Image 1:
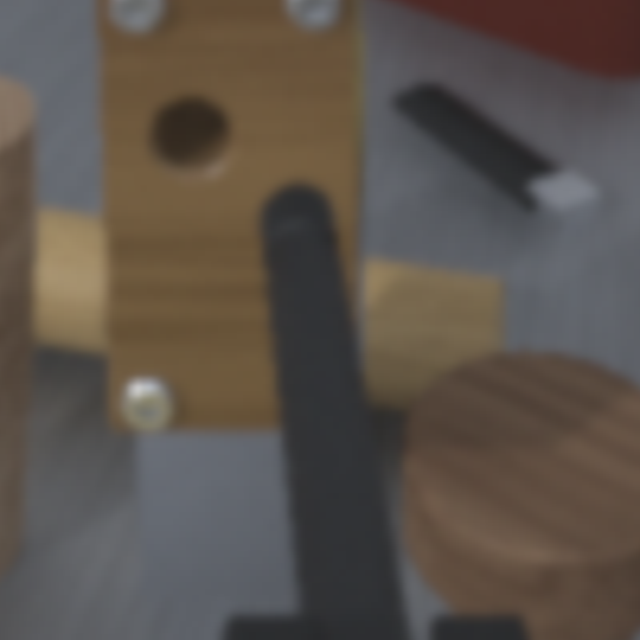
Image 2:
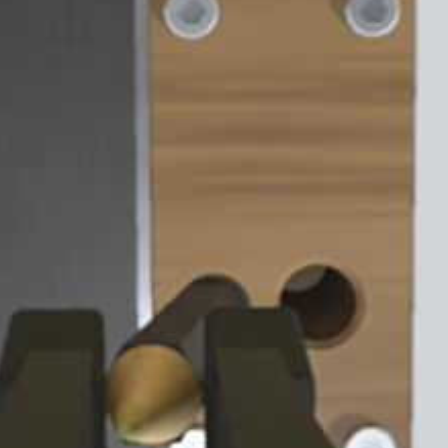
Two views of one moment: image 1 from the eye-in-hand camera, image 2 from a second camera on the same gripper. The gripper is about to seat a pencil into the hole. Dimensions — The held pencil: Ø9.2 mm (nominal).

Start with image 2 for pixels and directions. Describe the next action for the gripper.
Swing the pencil's rear end 5.6 degrees to the right and 4.1 degrees toward the bottom of the picture, pivoting on its leading end. Move the pencil 13.8 mm to the right and 1.6 mm toward the bottom of the picture. Then guide it straight in.
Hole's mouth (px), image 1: (192, 139)
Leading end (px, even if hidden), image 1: (295, 211)
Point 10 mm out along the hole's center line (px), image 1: (185, 180)
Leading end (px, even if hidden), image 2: (214, 310)
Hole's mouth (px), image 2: (318, 304)
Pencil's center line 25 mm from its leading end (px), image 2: (197, 333)
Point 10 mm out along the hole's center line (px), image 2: (325, 317)
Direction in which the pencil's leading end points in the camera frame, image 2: [0.11, -0.06, 0.99]
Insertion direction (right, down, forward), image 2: [0.01, -0.13, 0.99]
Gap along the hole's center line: 14.3 mm
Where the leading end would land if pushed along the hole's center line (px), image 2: (212, 292)
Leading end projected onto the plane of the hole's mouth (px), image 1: (296, 149)

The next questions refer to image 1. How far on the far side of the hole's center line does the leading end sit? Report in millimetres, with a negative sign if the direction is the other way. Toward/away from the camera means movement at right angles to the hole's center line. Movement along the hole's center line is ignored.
0.4
